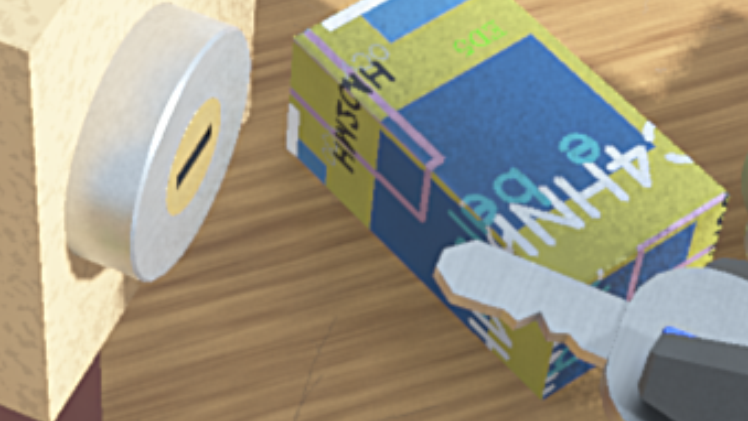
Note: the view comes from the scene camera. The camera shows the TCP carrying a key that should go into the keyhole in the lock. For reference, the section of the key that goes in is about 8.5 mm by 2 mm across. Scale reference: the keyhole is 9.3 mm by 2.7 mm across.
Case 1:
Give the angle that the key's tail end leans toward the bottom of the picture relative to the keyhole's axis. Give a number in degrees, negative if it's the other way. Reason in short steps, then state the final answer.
Tip at (438, 262)
20 mm back along its center line: (601, 329)
If it were straight, that would be at (602, 325)
The difference has a component of 4.4 px toward the bottom of the picture
At about 8.94 px/mm, that's 4.4 / 8.94 = 0.5 mm
Its tail end leans asin(0.5 / 20) = 1° that way, so its tip points toward the top of the picture
=> 1
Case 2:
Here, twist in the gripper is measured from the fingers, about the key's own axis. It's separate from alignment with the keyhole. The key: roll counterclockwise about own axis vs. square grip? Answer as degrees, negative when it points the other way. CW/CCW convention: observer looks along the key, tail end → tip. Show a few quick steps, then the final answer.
Across its tip, its midline runs from (434, 271) to (442, 254)
Square in the fingers, that would run from (436, 267) to (440, 258)
So it's rolled about 29° counterclockwise
=> 29
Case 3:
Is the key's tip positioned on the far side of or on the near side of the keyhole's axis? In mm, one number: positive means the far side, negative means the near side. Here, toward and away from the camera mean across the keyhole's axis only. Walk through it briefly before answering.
Tip at (438, 262), keyhole at (193, 156)
Gap along the axis ≈ 31.6 mm
Pushed straight in, it lands at (190, 167)
Its miss has a component of 0.5 px to the far side
Scale that way ≈ 2.41 px/mm
Offset = 0.5 / 2.41 = 0.2 mm
=> 0.2
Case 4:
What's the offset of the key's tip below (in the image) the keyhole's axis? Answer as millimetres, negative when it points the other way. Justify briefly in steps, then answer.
Tip at (438, 262), keyhole at (193, 156)
Gap along the axis ≈ 31.6 mm
Pushed straight in, it lands at (190, 167)
Its miss has a component of 11.6 px toward the bottom of the picture
Scale that way ≈ 8.64 px/mm
Offset = 11.6 / 8.64 = 1.3 mm
=> 1.3
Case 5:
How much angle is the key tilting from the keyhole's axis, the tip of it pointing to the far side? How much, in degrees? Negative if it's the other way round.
-9
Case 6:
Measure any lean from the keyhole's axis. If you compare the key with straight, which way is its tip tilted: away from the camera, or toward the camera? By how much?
Toward the camera, 9 degrees
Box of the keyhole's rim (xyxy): [175, 122, 211, 191]
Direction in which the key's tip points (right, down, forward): [-0.92, -0.39, 0.08]
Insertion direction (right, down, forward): [-0.89, -0.38, 0.24]
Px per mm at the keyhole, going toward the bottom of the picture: 8.6
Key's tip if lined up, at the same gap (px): (442, 251)
